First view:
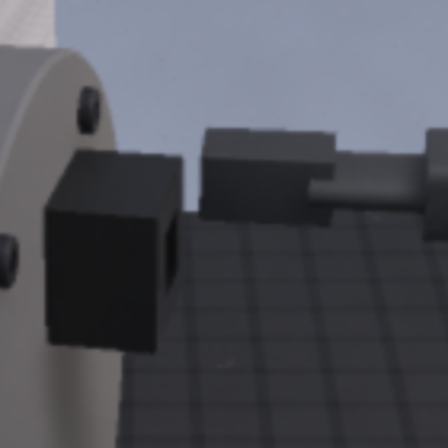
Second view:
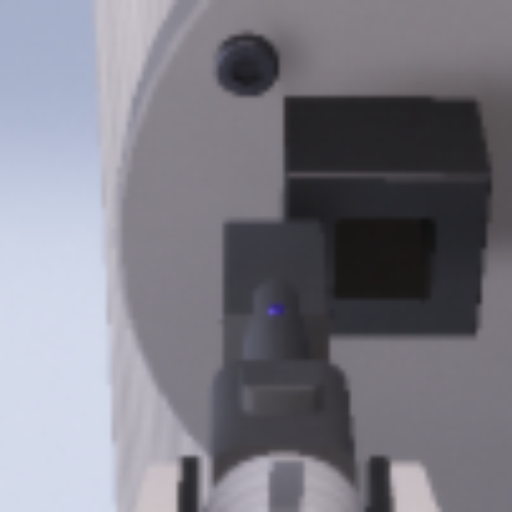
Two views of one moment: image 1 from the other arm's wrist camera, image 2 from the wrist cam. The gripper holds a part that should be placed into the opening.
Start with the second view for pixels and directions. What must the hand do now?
Swing the part's tail end 6 degrees farther from the camera, pivoting on its tip. Move the part 10.8 mm right and 2.9 mm farther from the camera. Then push it straight in.
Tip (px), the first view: (201, 173)
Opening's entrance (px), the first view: (171, 254)
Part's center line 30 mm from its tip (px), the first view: (441, 184)
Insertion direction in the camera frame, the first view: [-0.95, -0.09, 0.30]
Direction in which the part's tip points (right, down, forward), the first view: [-0.98, -0.06, 0.21]
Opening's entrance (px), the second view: (384, 259)
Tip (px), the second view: (272, 262)
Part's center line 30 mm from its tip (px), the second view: (279, 452)
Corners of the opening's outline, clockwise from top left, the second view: (336, 217), (437, 219), (431, 300), (332, 299)
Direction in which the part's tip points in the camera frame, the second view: [0.00, -0.41, 0.91]
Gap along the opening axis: 3.6 mm
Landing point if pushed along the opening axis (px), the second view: (272, 240)
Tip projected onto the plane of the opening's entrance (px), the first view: (174, 171)

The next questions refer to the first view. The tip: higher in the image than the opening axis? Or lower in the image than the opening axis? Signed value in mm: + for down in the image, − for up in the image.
-10.8
